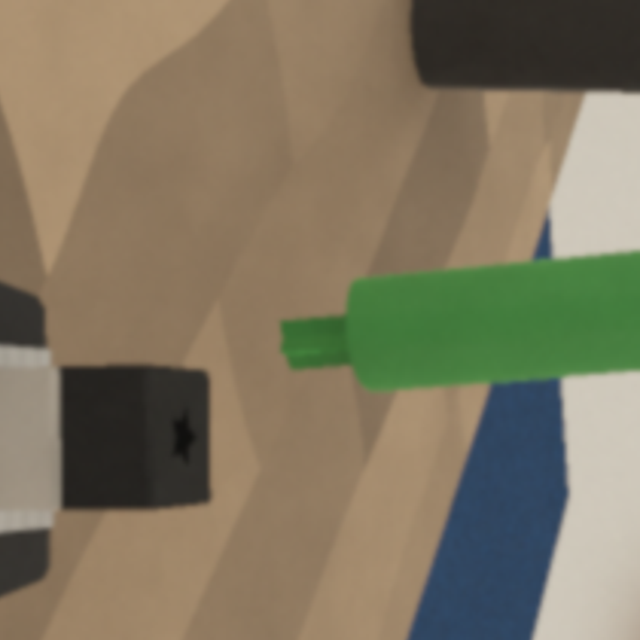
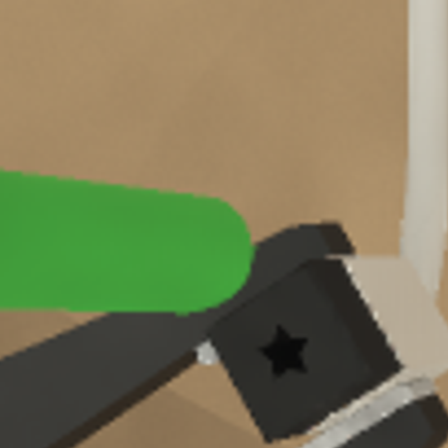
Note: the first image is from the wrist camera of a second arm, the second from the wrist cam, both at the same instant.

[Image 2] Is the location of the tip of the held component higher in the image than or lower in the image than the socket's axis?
higher

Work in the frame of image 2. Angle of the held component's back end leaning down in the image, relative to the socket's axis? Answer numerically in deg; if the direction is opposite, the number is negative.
-3

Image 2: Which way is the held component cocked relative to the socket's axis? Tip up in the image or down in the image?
down

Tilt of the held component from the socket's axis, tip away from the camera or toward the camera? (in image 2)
toward

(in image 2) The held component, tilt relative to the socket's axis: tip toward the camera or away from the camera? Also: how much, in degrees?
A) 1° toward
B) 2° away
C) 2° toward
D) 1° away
C

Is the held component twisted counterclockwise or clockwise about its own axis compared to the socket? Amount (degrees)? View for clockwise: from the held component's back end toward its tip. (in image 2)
clockwise, 12°

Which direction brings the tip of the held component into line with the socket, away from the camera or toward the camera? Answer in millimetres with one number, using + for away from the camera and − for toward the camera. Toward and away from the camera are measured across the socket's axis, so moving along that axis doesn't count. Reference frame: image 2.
-0.3
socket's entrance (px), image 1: (183, 437)
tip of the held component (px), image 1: (287, 342)
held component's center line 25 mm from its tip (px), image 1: (612, 313)
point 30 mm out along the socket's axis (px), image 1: (573, 433)
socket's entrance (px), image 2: (285, 352)
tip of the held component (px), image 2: (233, 257)
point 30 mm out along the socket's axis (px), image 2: (106, 378)
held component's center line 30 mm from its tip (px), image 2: (24, 241)
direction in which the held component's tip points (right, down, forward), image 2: [0.39, 0.02, 0.92]
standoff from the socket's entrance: 7.3 mm
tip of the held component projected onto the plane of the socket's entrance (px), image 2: (272, 255)
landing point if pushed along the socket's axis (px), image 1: (198, 345)

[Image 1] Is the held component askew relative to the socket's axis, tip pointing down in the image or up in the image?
down

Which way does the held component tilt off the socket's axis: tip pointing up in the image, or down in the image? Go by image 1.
down
